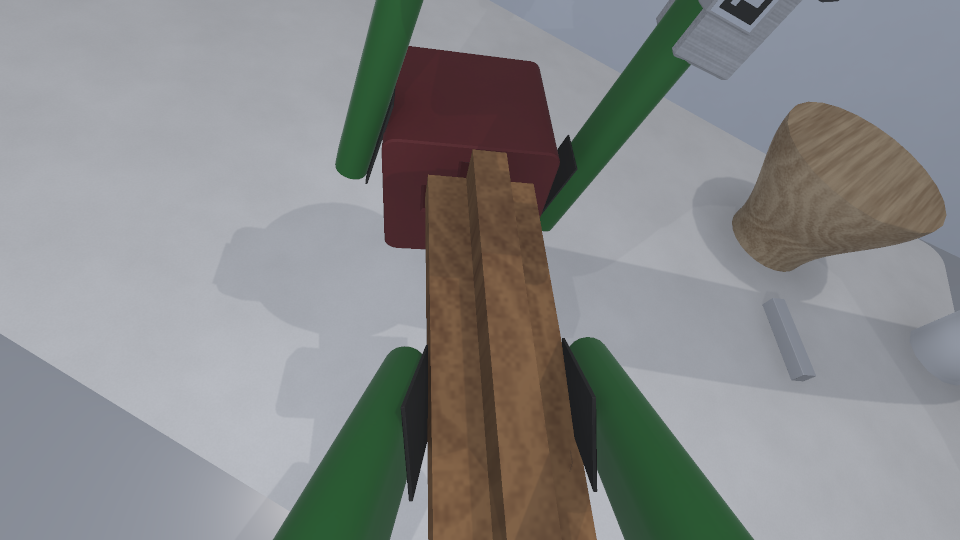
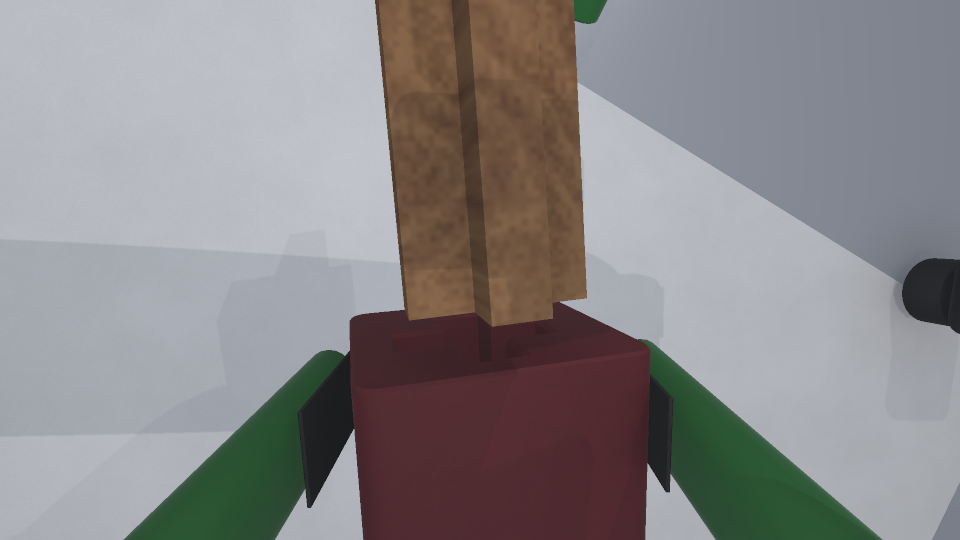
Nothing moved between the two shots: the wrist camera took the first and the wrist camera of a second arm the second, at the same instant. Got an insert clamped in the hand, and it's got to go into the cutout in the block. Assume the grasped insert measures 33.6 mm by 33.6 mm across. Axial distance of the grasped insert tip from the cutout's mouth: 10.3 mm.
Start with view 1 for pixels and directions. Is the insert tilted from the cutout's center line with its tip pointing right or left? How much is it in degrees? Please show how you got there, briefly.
Tip at [479, 190]
50 mm back along its center line: [492, 332]
If it were straight, that would be at [488, 328]
The difference has a component of 4.0 px right
At about 3.82 px/mm, that's 4.0 / 3.82 = 1.0 mm
Its tail end leans asin(1.0 / 50) = 1° that way, so its tip points left
Answer: left, 1°

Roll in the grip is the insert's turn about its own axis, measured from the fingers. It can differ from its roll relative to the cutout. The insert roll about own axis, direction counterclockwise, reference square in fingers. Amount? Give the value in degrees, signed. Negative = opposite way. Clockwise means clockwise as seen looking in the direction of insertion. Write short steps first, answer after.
Across its tip, its midline runs from [426, 186] to [529, 194]
Square in the fingers, that would run from [426, 194] to [531, 186]
So it's rolled about 13° clockwise
Answer: -13

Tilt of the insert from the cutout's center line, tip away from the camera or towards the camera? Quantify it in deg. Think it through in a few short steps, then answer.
If it were straight, the insert would be seen about 45° from end-on
It's seen about 48° from end-on
Its tail end leans 48 - 45 = 3° away from the camera, so its tip points towards the camera
Answer: towards, 3°

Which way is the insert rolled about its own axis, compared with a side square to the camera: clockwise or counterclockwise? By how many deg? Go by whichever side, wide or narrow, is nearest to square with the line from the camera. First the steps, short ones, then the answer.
Across its tip, its midline runs from [426, 186] to [529, 194]
Square to the camera, that would run from [427, 195] to [531, 185]
So it's rolled about 14° clockwise
Answer: clockwise, 14°

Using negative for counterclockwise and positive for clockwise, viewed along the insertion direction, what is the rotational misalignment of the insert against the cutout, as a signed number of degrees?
+2°

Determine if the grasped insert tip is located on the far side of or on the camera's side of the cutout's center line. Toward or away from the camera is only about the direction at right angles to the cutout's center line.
camera's side
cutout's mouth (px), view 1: [472, 202]
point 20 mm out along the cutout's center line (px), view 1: [474, 245]
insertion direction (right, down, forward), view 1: [-0.06, -0.81, 0.58]
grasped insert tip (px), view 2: [495, 304]
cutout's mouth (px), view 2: [473, 333]
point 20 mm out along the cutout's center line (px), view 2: [470, 245]
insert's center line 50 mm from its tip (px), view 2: [475, 29]
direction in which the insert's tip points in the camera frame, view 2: [0.07, 0.99, 0.13]
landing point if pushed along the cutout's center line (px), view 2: [496, 355]
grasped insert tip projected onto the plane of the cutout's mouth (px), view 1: [477, 168]
